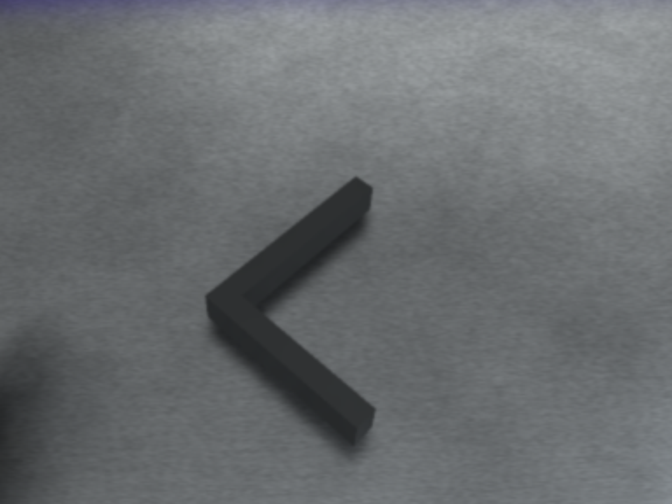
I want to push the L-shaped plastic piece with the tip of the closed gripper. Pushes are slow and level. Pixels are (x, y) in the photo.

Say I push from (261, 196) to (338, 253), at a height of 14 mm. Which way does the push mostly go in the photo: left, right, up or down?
right

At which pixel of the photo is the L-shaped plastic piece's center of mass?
(294, 296)

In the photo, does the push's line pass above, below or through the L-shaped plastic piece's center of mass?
Above it

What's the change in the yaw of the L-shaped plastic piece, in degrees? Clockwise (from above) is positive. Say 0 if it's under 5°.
19
